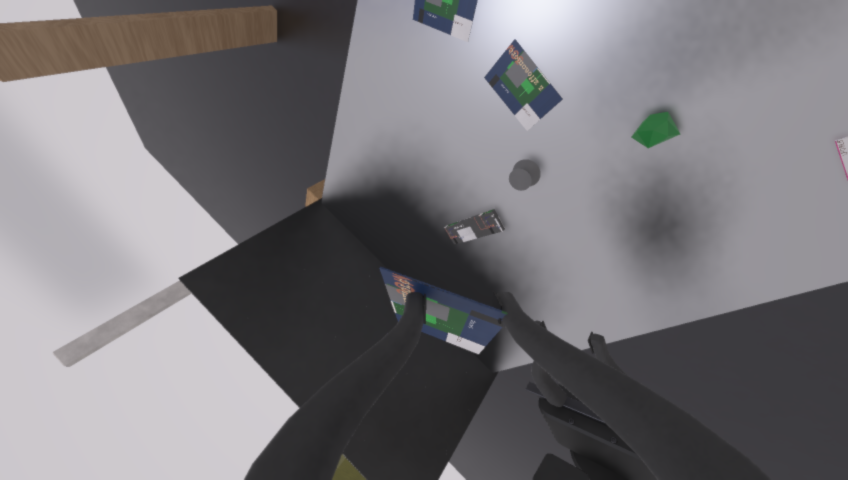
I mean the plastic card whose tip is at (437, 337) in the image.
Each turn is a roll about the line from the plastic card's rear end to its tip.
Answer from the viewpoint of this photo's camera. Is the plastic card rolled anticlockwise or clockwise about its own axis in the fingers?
Clockwise
